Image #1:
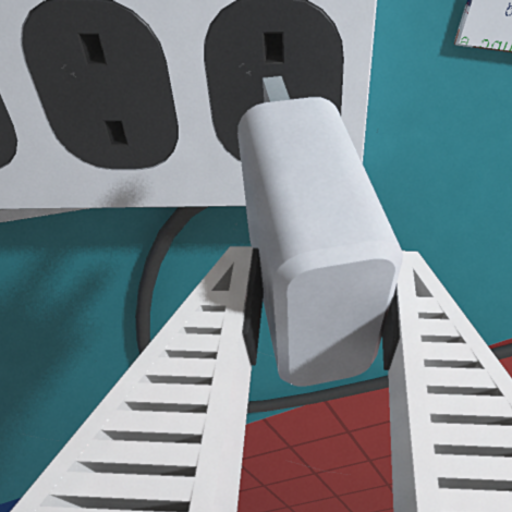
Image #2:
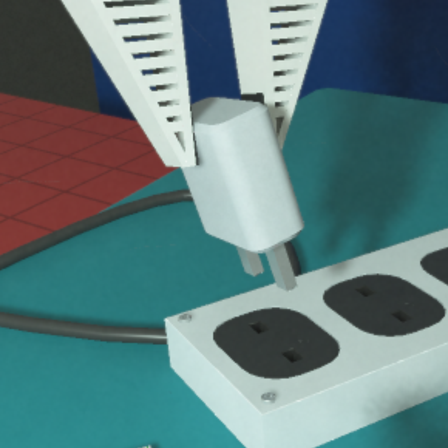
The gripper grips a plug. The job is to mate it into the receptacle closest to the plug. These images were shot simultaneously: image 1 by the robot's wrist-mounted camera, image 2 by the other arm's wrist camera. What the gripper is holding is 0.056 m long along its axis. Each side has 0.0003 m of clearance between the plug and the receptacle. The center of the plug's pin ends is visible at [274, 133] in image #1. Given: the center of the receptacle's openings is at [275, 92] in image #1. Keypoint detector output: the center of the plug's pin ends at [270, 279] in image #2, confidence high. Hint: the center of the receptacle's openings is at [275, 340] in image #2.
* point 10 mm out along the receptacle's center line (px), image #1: [274, 107]
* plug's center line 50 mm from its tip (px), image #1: [326, 302]
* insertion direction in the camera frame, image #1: [-0.02, -0.68, 0.73]
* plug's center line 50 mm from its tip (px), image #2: [219, 131]
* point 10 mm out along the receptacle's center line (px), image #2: [274, 315]
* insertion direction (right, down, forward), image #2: [0.03, 0.80, 0.59]
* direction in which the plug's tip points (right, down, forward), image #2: [0.30, 0.80, 0.52]
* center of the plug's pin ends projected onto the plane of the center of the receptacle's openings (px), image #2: [273, 339]
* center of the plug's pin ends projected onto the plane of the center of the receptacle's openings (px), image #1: [276, 96]
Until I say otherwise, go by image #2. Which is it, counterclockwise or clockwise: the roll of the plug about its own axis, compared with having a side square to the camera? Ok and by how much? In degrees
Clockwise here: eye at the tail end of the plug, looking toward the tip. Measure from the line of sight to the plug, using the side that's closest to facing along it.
counterclockwise, 23°
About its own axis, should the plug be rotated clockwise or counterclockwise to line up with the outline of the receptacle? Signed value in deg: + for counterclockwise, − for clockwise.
-1
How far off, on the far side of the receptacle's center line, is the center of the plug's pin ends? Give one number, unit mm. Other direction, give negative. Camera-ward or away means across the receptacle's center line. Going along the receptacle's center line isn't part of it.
0.8
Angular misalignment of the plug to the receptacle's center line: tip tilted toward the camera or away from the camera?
toward
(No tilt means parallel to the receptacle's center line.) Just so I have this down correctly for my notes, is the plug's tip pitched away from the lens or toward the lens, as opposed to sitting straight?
Toward
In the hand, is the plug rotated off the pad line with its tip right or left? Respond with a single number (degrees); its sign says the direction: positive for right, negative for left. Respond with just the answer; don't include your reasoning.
15
